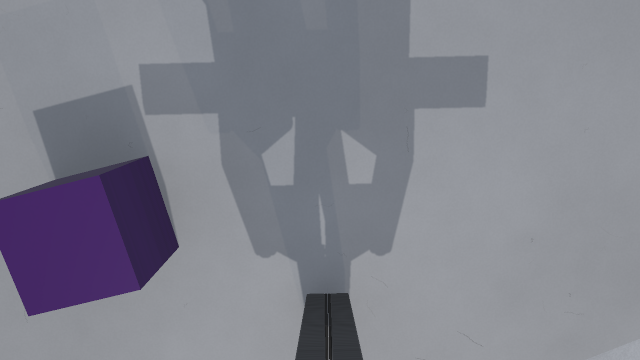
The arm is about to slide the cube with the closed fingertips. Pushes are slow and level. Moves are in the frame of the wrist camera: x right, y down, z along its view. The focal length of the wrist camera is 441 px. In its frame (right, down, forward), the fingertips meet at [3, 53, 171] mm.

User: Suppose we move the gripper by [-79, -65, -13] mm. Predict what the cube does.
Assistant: It slides, and turns counterclockwise by about 20° (seen from above).
